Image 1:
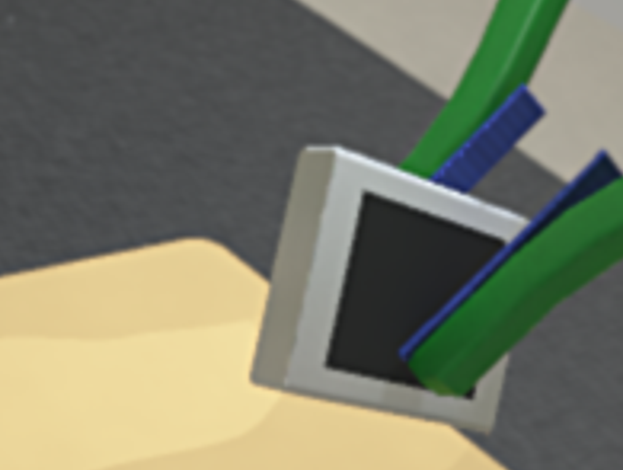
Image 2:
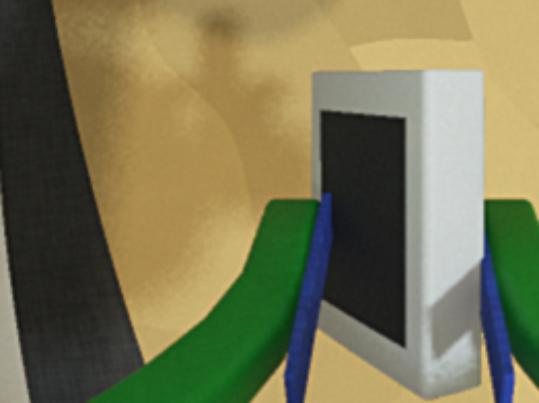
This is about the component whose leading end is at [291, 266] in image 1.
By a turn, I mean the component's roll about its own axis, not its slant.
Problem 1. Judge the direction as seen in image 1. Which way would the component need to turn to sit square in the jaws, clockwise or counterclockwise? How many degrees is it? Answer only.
clockwise, 30 deg

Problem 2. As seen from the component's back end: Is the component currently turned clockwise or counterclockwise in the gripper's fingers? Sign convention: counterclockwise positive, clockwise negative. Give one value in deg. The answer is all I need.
-30

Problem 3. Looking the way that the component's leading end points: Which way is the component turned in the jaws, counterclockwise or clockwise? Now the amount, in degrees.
clockwise, 30 deg
